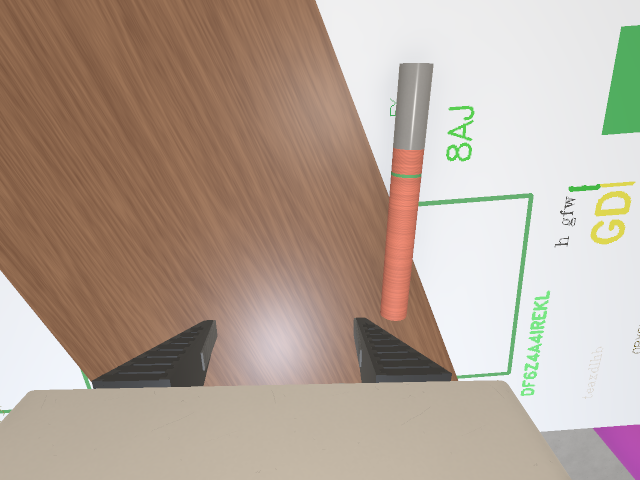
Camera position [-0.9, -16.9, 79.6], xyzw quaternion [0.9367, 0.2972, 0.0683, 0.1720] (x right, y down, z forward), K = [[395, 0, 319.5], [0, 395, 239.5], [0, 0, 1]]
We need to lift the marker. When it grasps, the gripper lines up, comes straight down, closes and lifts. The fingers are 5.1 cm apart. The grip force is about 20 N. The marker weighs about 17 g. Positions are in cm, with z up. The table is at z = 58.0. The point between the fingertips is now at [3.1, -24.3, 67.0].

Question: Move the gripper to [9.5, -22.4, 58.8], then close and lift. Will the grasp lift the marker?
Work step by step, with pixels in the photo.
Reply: Open fingertips: [358, 276] and [444, 275]
Their height above the table: 0.8 cm
Way in: clear.
The fingers overlap it by 0.9 cm from their tips.
Width at the pads: 1.5 cm
Once gripped, the pads press on it head-on.
Weight: about 17 g
Center of mass: [403, 202], 4.5 cm horizontally from the middle of where it's gripped
The pads can hold that.
Answer: Yes.

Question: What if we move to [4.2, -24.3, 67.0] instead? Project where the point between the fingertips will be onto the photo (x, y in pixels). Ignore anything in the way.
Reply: [307, 340]

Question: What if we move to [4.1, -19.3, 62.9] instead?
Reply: [371, 204]

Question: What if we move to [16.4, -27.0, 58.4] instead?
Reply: [434, 377]
